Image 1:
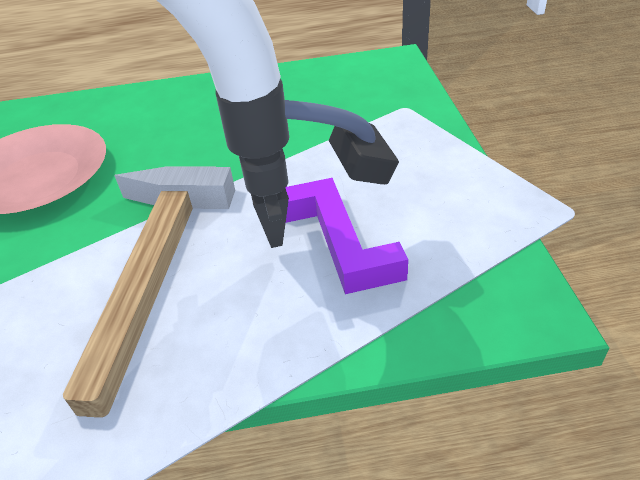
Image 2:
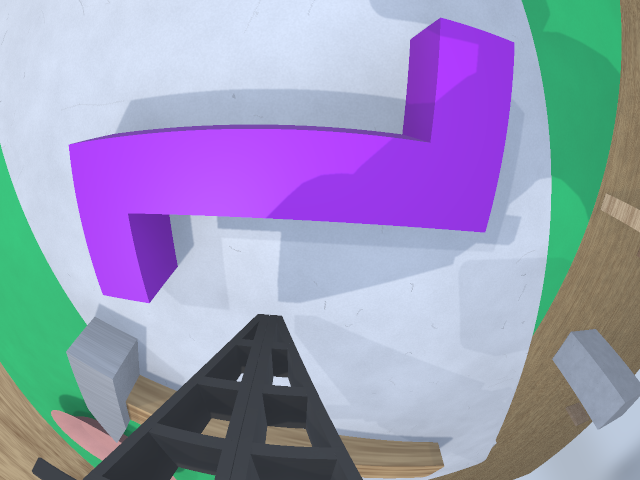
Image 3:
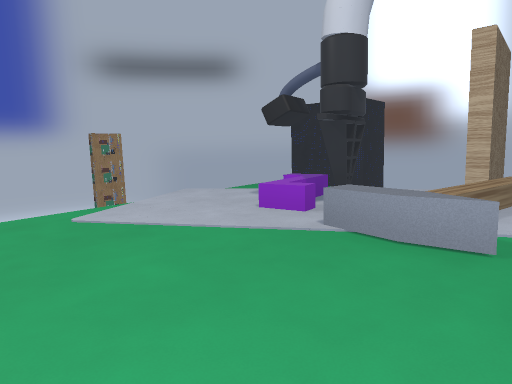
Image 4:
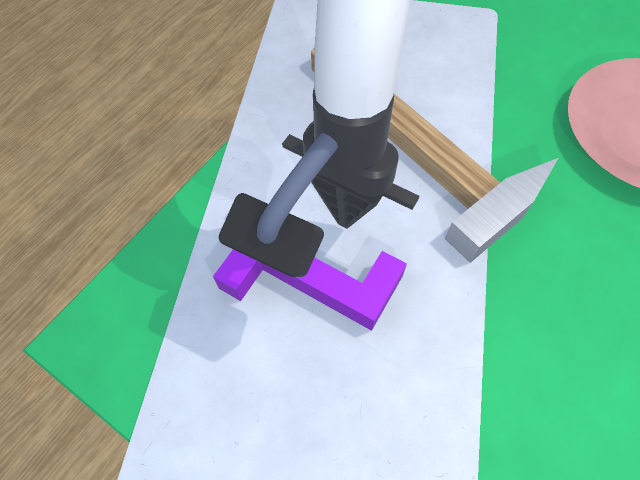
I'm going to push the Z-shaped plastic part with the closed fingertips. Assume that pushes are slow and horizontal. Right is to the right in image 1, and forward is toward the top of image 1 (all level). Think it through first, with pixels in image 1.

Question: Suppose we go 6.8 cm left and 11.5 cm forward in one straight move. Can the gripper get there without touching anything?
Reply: Path of the gripper's tip: (276, 243) to (219, 172)
Height above the table: 1.5 cm to 1.5 cm
After 8.8 cm, a finger hits the hammer at (226, 177).
Answer: No
